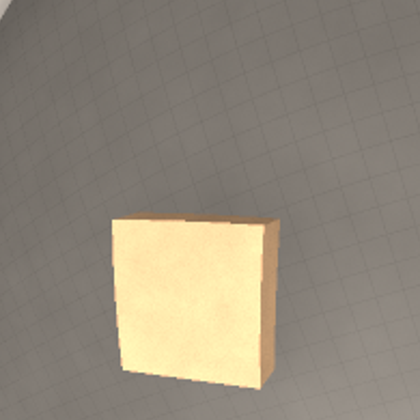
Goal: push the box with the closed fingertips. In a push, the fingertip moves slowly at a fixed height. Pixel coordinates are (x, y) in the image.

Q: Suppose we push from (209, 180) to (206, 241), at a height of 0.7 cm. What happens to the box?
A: It slides along with almost no turn.
